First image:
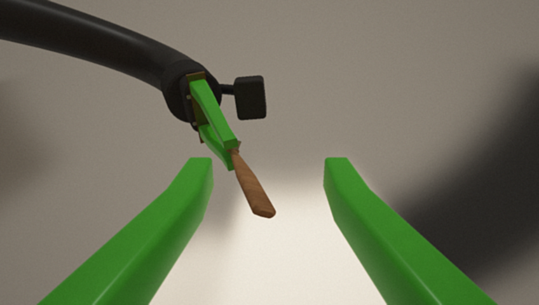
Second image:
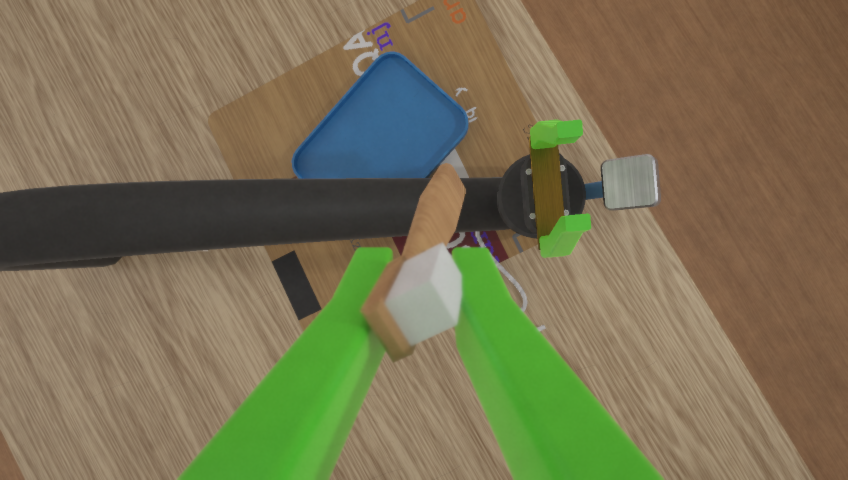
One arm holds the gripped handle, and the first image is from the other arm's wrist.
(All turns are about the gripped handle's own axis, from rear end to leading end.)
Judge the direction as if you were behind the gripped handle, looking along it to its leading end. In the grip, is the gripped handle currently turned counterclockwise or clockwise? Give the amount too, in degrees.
counterclockwise, 30°

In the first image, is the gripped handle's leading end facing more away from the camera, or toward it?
toward
